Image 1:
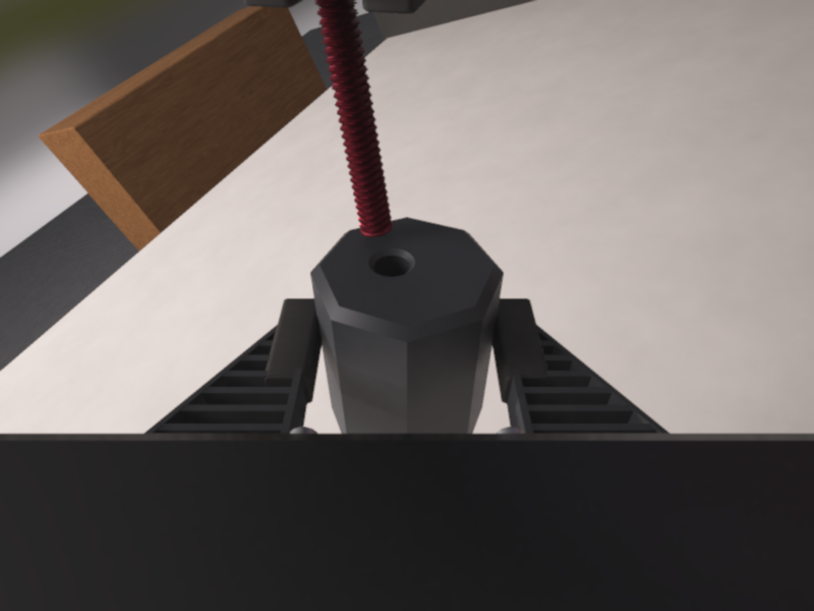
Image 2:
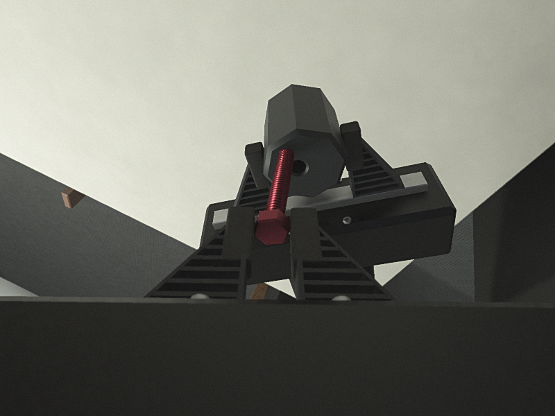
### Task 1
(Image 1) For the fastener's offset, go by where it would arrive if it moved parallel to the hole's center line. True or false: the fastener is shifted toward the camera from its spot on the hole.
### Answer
False
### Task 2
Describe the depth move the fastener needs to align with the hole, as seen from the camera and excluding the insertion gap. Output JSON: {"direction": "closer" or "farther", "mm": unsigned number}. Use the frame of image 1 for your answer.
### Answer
{"direction": "closer", "mm": 11}
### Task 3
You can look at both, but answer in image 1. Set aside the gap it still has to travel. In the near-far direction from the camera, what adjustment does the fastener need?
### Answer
Move it nearer the camera.
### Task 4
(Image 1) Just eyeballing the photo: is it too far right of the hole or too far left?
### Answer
It's too far left.
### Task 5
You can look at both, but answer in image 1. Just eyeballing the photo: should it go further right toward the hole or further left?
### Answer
It should go further right.
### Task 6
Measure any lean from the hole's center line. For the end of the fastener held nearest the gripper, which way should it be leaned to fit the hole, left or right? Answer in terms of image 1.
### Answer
right
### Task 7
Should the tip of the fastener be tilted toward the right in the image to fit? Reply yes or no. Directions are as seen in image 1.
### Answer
no
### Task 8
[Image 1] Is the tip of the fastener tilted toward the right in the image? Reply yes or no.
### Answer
yes
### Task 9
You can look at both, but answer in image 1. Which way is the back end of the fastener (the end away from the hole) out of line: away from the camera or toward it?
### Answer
Away from the camera
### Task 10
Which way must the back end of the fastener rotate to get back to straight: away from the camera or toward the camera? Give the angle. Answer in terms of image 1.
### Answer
Toward the camera, 5°
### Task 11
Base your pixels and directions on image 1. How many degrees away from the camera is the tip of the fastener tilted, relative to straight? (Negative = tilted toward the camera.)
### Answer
-5°
